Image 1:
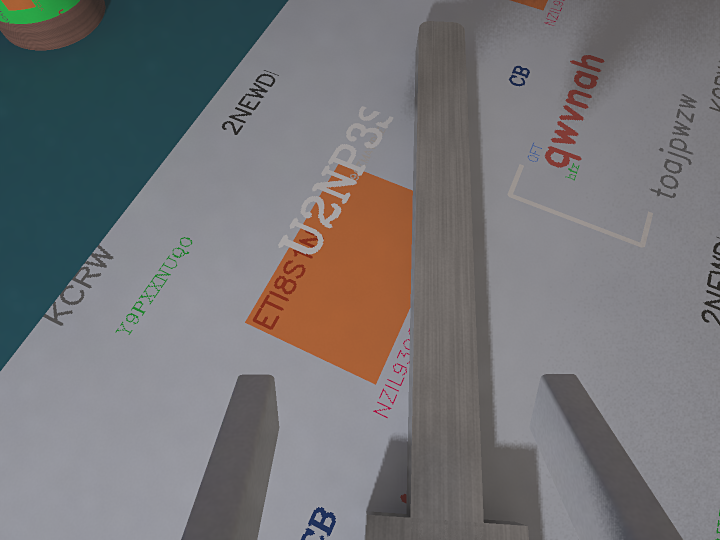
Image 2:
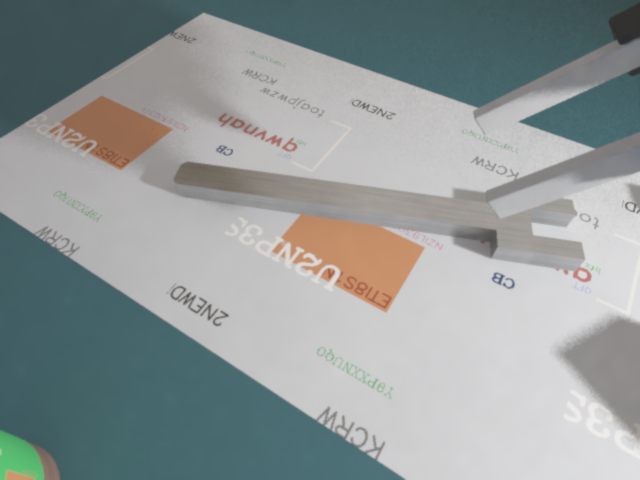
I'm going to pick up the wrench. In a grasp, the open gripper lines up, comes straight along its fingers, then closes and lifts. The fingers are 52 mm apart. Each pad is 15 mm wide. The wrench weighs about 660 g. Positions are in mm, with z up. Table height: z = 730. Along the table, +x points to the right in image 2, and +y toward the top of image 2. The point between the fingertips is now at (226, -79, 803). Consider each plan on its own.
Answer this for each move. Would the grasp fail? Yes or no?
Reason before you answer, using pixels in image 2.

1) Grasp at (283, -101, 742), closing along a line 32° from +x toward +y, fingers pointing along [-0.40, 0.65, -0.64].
Open fingertips: (527, 285) and (587, 246)
Their height above the table: 12 mm
Way in: clear.
The fingers overlap it by 5 mm from their tips.
They meet a corner or a slope.
That's too steep for friction to hold.
Answer: Yes

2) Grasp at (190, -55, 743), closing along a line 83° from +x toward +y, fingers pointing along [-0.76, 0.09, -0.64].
Open fingertips: (391, 235) and (393, 175)
Their height above the table: 13 mm
Way in: clear.
The fingers overlap it by 9 mm from their tips.
Width at the pads: 22 mm
Once gripped, the pads press on it about 5° from head-on.
Weight: about 660 g
Center of mass: (385, 207)
The pads can hold that.
Answer: No
